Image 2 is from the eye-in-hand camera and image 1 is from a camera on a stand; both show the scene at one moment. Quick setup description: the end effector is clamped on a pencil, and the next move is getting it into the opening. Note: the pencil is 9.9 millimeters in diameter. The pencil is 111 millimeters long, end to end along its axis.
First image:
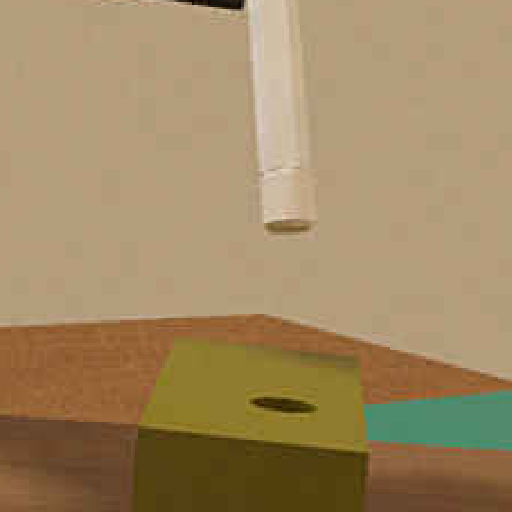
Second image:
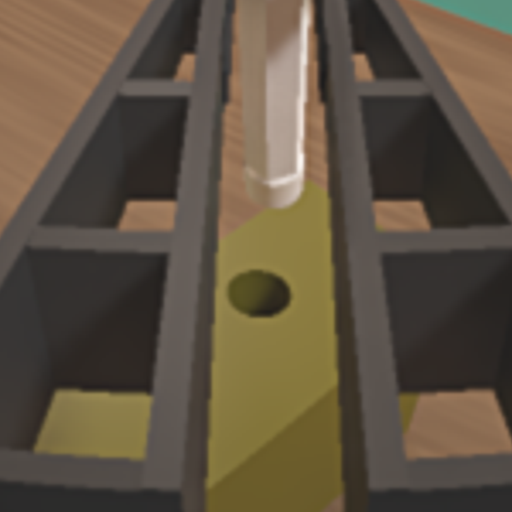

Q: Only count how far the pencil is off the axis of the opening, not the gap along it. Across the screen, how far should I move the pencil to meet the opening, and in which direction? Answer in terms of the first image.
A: 1.9 mm to the right
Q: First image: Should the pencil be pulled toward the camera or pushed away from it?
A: pulled
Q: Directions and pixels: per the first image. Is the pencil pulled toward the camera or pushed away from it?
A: pushed
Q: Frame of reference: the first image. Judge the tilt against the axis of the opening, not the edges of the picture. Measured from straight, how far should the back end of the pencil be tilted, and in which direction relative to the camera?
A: 18°, toward the camera
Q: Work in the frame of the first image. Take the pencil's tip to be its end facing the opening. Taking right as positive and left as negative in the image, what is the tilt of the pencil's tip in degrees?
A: 9°
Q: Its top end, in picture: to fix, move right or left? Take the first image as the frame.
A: right
